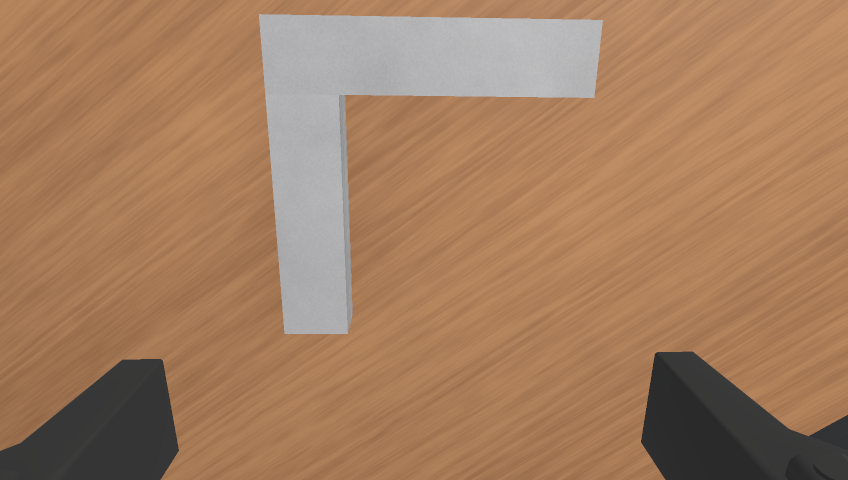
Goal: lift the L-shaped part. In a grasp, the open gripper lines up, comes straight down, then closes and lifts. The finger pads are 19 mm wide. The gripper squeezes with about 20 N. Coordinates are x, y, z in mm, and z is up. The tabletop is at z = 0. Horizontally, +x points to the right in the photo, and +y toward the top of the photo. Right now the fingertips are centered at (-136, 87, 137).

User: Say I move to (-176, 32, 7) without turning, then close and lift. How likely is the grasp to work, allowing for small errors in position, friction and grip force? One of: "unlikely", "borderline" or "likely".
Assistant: likely

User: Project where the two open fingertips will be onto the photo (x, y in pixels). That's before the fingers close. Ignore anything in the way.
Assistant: (231, 334) and (414, 332)

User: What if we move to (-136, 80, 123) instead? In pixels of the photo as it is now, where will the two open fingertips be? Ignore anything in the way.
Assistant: (207, 397) and (612, 391)

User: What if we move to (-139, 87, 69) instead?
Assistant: (263, 267) and (535, 264)

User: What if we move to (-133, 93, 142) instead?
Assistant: (170, 399) and (686, 391)

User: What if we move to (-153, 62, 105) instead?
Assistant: (176, 416) and (510, 411)

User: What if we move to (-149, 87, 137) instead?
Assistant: (95, 408) and (575, 400)

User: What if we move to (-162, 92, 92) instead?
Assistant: (145, 281) and (470, 278)

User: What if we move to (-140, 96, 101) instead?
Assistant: (217, 280) and (564, 276)
